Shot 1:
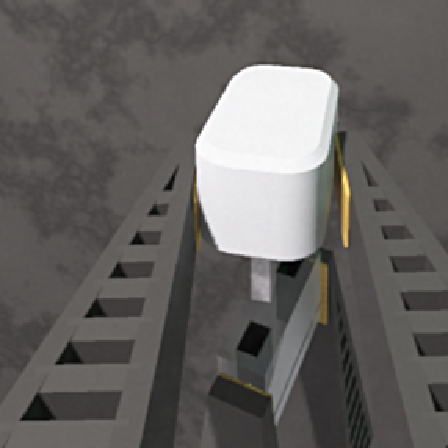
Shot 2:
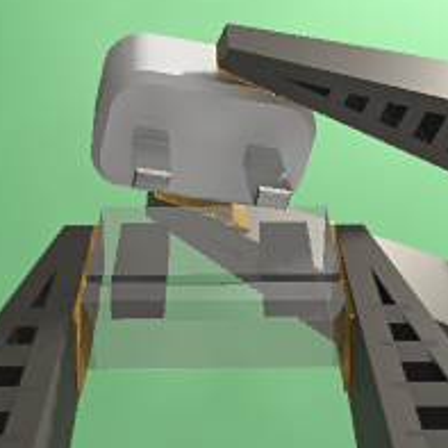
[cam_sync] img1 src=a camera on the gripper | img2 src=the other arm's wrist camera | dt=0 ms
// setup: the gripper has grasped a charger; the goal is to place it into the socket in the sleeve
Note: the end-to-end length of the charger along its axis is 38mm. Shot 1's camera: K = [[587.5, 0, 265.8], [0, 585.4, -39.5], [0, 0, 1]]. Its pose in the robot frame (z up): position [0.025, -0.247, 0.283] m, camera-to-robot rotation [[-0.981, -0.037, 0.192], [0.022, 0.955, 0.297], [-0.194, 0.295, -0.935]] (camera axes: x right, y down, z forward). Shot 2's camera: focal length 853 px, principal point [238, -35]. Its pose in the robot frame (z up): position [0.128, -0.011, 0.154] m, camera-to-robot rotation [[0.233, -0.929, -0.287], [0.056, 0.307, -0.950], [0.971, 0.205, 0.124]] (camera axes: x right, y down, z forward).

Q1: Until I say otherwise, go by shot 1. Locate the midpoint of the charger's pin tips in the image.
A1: [273, 253]
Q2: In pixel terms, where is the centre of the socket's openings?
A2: [273, 298]
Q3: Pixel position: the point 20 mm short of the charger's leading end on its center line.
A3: [273, 177]
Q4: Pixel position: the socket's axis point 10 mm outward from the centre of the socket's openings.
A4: [272, 266]
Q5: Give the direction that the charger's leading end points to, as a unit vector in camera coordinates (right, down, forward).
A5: [0.00, 0.97, 0.24]
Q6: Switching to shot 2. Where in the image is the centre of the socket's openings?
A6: [214, 236]
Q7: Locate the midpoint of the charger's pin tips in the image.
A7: [212, 191]
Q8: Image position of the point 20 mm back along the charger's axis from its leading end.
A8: [204, 134]
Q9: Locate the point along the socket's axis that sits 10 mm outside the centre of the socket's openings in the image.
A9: [214, 201]
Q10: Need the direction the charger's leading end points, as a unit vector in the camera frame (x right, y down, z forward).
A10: [0.12, 0.31, -0.95]
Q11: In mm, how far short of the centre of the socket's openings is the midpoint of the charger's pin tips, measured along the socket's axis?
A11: 13.4 mm
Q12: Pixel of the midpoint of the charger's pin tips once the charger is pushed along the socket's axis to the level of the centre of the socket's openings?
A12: [212, 237]
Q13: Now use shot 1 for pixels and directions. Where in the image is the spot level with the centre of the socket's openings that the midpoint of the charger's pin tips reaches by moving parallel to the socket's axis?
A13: [274, 297]
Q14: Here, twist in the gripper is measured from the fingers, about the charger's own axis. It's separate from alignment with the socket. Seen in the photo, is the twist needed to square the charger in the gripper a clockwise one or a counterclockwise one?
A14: It's a counterclockwise twist.
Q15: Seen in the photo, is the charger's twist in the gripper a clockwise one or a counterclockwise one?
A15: It's a clockwise twist.
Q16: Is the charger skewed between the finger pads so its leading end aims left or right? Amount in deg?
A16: 1.4° left
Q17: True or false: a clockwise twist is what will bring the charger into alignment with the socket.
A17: True
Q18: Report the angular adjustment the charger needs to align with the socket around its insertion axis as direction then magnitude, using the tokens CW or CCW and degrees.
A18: CW 13.1
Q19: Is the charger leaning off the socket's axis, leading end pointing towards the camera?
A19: yes
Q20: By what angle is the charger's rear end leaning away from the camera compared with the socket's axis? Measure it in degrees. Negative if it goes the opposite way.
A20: 4.9
